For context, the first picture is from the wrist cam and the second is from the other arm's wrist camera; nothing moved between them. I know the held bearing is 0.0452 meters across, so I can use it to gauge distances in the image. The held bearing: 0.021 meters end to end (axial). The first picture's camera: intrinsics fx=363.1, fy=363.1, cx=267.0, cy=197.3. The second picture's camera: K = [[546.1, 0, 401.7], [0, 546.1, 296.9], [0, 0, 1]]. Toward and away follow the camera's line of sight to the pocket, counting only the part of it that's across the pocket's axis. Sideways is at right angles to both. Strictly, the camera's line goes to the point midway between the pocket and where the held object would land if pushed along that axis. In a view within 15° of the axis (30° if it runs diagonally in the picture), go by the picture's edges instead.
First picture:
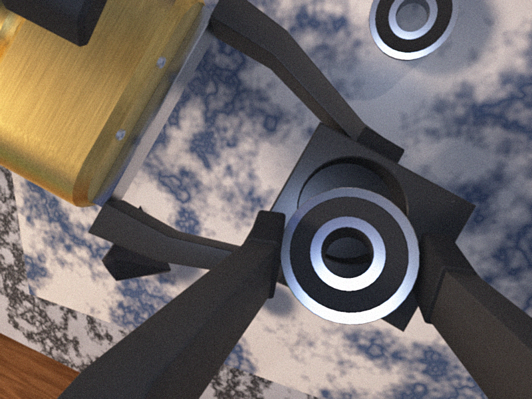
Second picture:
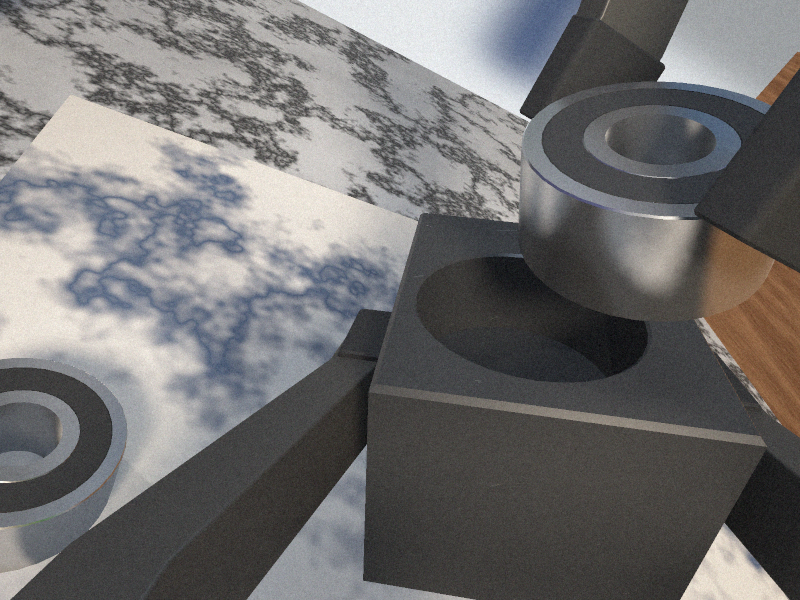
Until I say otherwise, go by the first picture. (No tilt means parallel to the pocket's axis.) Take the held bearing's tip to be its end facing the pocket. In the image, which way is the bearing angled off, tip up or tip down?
Tip down
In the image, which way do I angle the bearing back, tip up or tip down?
Tip up
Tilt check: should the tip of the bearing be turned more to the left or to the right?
left
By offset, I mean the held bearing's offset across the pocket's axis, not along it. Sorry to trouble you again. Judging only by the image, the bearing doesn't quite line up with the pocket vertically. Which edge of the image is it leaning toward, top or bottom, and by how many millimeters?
Bottom, 18.9 mm
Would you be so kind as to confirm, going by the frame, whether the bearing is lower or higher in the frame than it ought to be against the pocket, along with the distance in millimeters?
Lower, 18.9 mm
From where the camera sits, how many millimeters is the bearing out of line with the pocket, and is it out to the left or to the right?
4.0 mm, to the left
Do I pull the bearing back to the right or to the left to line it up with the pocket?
right
